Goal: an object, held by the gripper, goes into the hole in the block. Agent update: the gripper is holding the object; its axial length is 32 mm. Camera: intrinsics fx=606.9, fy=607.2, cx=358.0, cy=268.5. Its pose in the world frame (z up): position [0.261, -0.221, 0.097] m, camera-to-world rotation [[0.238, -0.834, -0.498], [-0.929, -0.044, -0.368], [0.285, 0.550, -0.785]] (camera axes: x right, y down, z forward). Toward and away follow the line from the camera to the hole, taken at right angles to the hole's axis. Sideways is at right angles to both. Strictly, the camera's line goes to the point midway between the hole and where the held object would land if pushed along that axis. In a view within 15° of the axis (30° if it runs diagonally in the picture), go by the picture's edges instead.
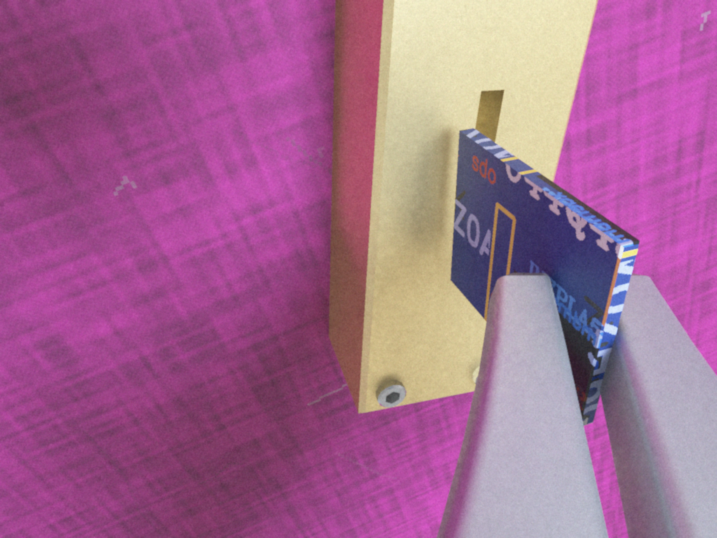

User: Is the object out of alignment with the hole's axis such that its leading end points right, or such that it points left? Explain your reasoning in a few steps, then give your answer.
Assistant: Leading end at [460, 208]
30 mm back along its center line: [594, 333]
If it were straight, that would be at [579, 344]
The difference has a component of 18.3 px right
At about 9.74 px/mm, that's 18.3 / 9.74 = 1.9 mm
Its back end leans asin(1.9 / 30) = 4° that way, so its leading end points left
Answer: Left

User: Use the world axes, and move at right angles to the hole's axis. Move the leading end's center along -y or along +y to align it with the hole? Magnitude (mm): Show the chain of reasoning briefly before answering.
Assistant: Move right ≈ 5.3 mm, along [0.84, -0.55, 0.00]
Move to the far side ≈ 1.4 mm, along [-0.55, -0.84, 0.00]
y: 5.3 × -0.55 + 1.4 × -0.84 = -4.1 mm
Answer: -y, 4.1 mm

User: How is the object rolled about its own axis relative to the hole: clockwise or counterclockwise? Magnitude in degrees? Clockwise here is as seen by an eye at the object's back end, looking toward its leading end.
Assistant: Counterclockwise, 4°

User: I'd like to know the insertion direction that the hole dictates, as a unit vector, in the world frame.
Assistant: [0.00, 0.00, -1.00]

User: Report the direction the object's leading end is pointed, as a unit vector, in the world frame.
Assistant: [-0.05, 0.04, -1.00]
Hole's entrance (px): [478, 174]
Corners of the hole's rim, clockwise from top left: [481, 90], [504, 89], [476, 245], [456, 248]
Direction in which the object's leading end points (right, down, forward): [-0.33, -0.51, 0.79]
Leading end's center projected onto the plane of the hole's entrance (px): [447, 194]
